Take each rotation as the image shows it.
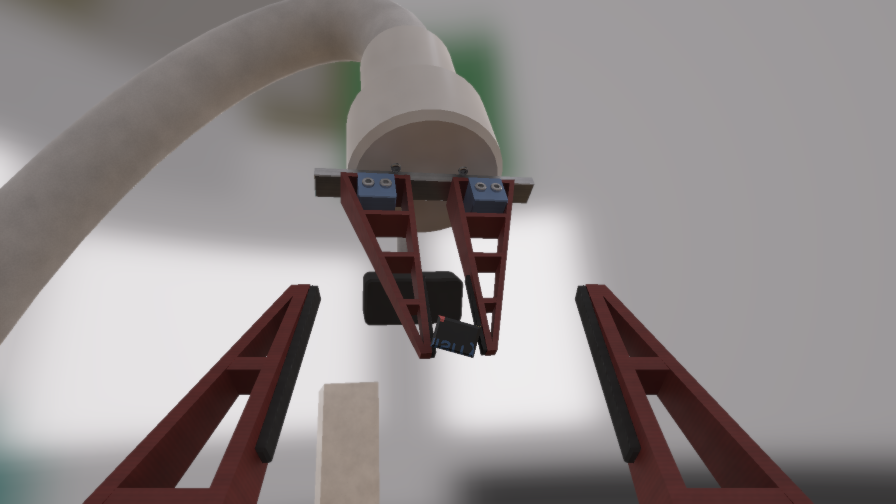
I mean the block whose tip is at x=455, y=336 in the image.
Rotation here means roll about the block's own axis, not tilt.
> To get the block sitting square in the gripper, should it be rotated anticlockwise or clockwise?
anticlockwise
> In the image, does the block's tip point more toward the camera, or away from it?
toward
